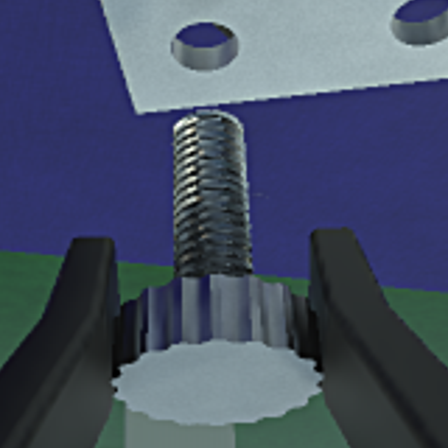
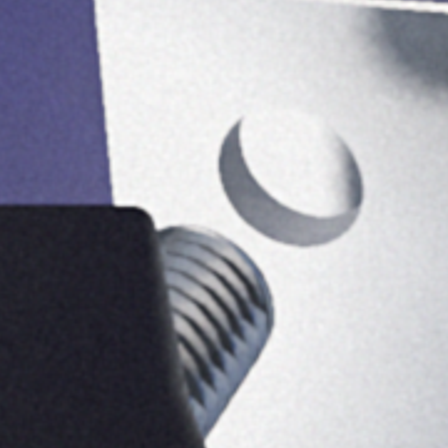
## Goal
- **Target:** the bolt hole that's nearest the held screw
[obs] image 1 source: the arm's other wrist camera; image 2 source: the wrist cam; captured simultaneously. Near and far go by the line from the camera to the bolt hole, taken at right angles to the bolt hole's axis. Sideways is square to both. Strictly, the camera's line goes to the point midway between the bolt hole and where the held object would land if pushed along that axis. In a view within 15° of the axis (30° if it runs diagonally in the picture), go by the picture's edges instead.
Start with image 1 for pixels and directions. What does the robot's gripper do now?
It's lined up and straight, so guide it straight in.
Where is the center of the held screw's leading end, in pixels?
[208, 131]
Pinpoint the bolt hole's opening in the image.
[205, 47]
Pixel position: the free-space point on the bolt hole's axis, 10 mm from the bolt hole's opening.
[206, 78]
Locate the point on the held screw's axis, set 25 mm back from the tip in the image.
[211, 226]
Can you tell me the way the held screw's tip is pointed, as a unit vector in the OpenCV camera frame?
[-0.02, -0.80, 0.60]
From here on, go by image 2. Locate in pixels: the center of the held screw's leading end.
[200, 294]
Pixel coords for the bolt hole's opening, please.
[289, 178]
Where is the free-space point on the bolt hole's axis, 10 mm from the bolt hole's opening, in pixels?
[257, 220]
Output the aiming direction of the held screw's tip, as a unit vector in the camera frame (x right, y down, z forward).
[0.46, -0.27, 0.85]
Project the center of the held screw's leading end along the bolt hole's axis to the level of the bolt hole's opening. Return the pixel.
[288, 178]
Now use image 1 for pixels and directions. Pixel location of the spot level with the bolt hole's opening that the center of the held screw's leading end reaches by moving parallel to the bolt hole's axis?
[205, 47]
